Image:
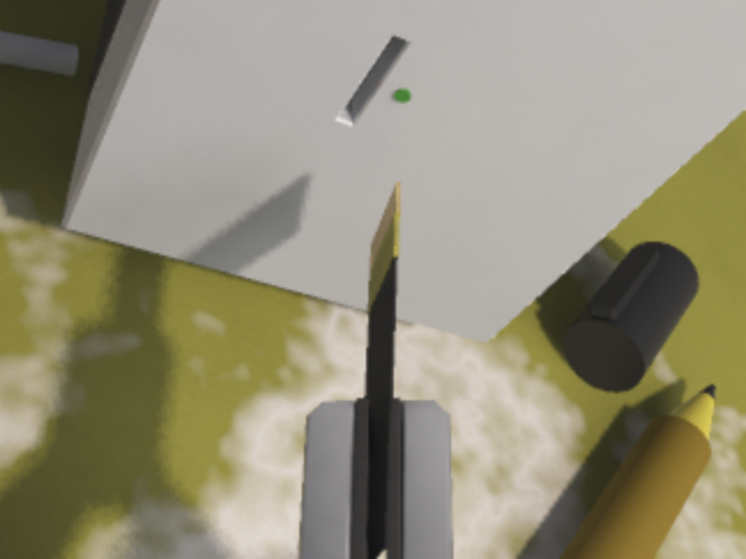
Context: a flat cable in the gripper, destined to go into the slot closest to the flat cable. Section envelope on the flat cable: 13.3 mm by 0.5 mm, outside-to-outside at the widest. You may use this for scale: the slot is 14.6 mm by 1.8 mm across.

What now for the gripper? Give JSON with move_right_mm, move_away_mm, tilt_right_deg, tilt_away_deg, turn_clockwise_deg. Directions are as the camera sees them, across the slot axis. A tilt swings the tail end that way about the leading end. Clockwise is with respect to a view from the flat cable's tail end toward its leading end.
{"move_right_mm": -1.9, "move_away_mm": -11.3, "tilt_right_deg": 1, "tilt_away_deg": -2, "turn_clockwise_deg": 13}
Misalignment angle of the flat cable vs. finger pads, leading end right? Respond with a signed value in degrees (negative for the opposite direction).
1
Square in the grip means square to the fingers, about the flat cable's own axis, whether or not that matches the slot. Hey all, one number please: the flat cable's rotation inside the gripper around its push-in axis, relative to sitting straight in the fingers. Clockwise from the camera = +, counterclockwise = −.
15°
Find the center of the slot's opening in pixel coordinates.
(371, 82)
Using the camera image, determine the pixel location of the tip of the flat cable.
(385, 215)
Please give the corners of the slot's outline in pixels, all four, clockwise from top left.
(392, 37), (407, 43), (351, 124), (338, 119)
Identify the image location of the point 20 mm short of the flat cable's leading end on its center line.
(379, 365)
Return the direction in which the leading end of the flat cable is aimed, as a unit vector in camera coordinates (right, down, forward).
[0.01, -0.86, 0.51]
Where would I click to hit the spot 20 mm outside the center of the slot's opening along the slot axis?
(367, 222)
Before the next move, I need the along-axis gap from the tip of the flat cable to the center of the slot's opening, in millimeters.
10.2 mm
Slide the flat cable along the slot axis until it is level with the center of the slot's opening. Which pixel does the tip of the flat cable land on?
(386, 149)
